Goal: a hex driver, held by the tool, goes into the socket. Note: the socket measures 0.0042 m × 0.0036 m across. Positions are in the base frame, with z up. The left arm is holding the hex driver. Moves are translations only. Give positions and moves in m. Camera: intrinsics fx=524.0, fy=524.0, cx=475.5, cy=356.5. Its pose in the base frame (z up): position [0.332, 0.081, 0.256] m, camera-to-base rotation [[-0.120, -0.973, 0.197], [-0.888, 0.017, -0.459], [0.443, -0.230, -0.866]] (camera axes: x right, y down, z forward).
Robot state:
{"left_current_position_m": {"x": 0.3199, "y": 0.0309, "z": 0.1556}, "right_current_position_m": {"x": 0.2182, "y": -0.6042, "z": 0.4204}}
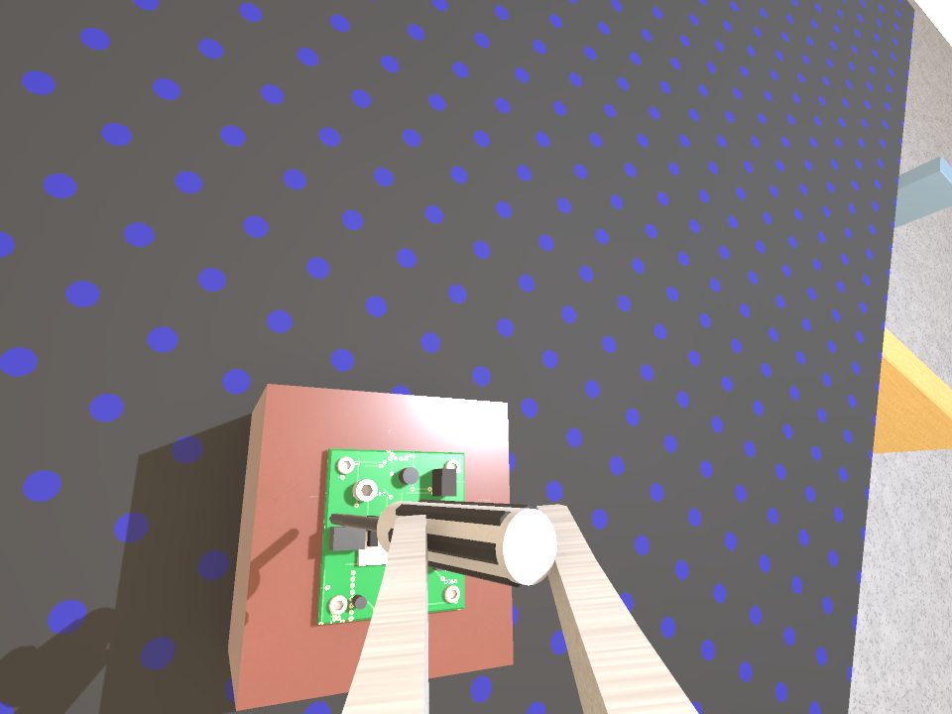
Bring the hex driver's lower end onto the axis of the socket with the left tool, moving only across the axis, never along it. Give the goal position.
{"x": 0.3267, "y": 0.0184, "z": 0.1556}
